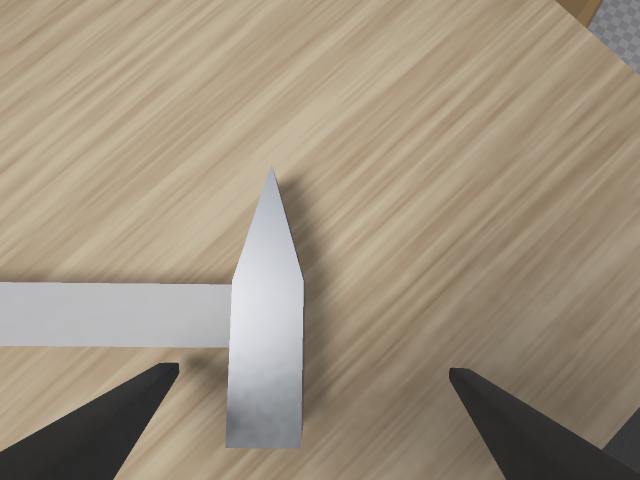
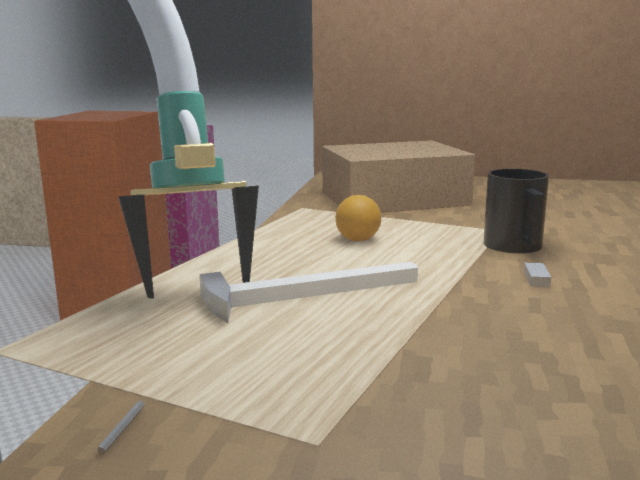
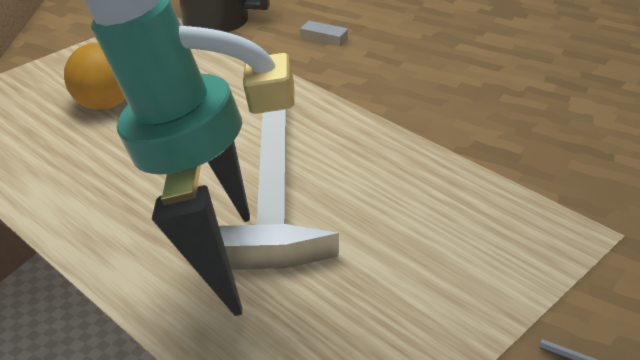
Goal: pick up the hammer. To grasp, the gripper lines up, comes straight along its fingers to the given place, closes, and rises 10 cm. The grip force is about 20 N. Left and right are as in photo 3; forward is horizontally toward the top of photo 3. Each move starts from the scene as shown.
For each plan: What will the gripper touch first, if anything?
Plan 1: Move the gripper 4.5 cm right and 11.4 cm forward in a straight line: The hammer
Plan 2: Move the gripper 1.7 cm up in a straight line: Nothing
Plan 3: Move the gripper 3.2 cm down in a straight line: The table
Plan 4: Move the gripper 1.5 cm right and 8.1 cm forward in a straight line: The hammer
